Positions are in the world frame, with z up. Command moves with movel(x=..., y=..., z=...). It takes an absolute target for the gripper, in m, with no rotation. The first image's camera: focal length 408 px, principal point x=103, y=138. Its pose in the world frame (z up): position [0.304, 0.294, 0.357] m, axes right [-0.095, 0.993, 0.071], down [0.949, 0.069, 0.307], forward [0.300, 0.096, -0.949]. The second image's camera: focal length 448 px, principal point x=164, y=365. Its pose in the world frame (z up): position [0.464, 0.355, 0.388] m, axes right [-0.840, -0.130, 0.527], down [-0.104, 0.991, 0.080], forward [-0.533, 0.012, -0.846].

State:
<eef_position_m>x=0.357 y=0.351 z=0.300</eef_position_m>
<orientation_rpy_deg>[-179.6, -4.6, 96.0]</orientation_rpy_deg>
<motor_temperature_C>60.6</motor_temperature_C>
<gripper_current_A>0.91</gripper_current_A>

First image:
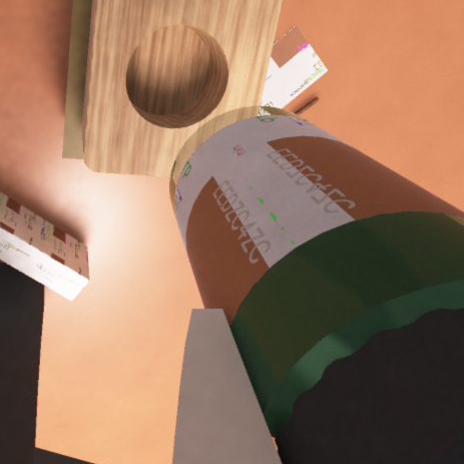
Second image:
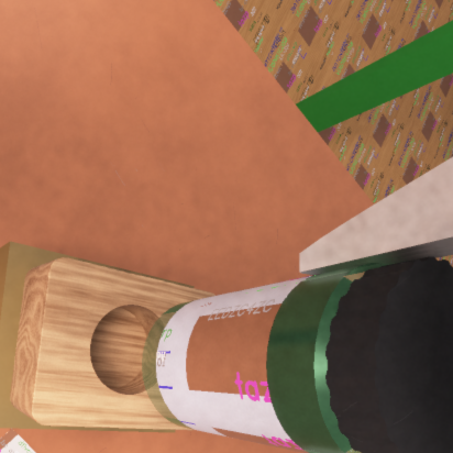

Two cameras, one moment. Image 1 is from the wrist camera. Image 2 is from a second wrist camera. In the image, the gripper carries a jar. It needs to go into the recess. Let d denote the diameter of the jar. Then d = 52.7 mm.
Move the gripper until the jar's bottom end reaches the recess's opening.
movel(x=0.339, y=0.347, z=0.208)
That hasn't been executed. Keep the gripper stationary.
movel(x=0.357, y=0.351, z=0.300)
